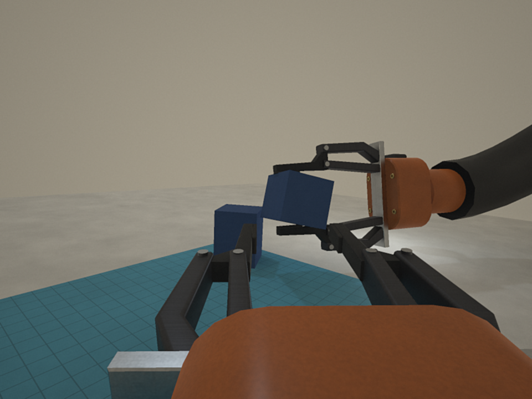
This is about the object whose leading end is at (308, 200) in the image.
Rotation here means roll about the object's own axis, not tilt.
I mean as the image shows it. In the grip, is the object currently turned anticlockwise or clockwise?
clockwise
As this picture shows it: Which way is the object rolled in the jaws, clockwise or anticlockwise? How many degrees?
clockwise, 15 degrees
